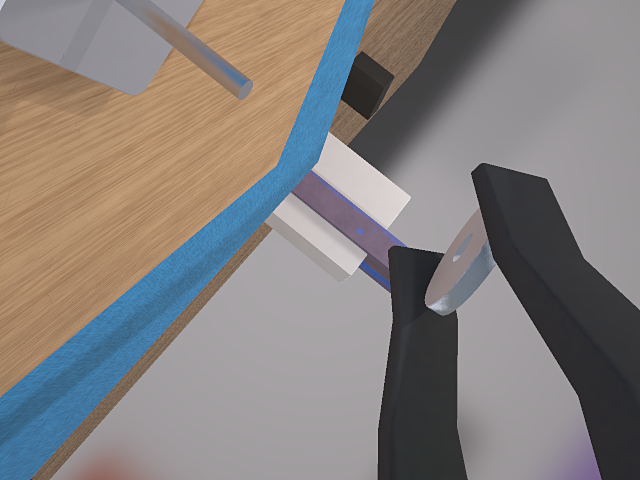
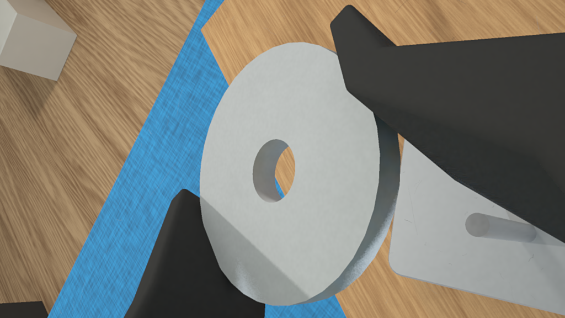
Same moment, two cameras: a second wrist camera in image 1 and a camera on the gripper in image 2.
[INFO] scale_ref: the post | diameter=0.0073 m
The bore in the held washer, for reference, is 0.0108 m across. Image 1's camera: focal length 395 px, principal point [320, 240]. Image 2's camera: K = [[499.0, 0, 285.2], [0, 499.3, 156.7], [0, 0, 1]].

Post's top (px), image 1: [245, 90]
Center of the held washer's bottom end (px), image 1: [462, 247]
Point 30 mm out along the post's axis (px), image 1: [318, 148]
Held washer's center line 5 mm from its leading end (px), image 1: [476, 255]
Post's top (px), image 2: [477, 224]
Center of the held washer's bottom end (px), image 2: [295, 173]
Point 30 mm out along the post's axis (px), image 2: [437, 218]
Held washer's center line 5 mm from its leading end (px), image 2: [274, 170]
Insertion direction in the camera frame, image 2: [0.63, 0.16, 0.76]
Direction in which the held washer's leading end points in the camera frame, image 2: [0.73, 0.11, 0.68]
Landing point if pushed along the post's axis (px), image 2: [466, 211]
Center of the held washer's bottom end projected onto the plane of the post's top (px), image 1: [256, 83]
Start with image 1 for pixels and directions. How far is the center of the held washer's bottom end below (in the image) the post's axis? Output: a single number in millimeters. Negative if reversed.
-4
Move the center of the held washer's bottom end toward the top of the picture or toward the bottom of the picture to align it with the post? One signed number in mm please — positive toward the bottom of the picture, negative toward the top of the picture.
+4
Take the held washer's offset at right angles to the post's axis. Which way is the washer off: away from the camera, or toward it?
away
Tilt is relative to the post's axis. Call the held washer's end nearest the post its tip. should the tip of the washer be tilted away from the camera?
no
